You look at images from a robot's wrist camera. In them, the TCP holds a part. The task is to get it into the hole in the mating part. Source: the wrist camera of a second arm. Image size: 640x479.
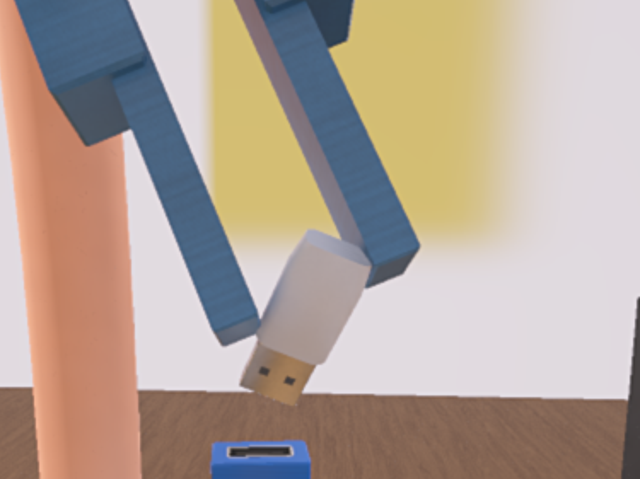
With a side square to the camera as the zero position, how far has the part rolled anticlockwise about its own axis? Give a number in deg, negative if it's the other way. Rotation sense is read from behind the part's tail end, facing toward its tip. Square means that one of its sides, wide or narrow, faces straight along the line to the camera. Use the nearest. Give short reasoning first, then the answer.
Across its tip, its midline runs from (239, 380) to (294, 401)
Square to the camera, that would run from (240, 377) to (294, 404)
So it's rolled about 10° anticlockwise
Final answer: 10

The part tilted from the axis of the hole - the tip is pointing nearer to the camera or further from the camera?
further

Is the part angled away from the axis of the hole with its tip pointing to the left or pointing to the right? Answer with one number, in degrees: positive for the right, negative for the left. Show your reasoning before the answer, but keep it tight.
Tip at (267, 390)
30 mm back along its center line: (329, 267)
If it were straight, that would be at (266, 240)
The difference has a component of 60.1 px to the right
At about 5.44 px/mm, that's 60.1 / 5.44 = 11.0 mm
Its tail end leans asin(11.0 / 30) = 22° that way, so its tip points to the left
Final answer: -22

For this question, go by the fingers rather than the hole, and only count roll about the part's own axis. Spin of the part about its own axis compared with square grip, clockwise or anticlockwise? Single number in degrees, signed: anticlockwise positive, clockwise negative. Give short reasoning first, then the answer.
Across its tip, its midline runs from (239, 380) to (294, 401)
Square in the fingers, that would run from (240, 388) to (293, 392)
So it's rolled about 24° clockwise
Final answer: -24

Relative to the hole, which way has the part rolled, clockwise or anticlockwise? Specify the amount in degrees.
5° clockwise

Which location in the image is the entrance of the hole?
(259, 451)

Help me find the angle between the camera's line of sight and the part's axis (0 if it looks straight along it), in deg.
54

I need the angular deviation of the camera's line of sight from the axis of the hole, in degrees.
68

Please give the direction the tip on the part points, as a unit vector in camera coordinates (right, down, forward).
[-0.34, 0.77, 0.54]

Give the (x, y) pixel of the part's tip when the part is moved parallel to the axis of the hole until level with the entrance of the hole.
(267, 450)

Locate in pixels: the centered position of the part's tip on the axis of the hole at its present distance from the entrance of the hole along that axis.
(259, 391)
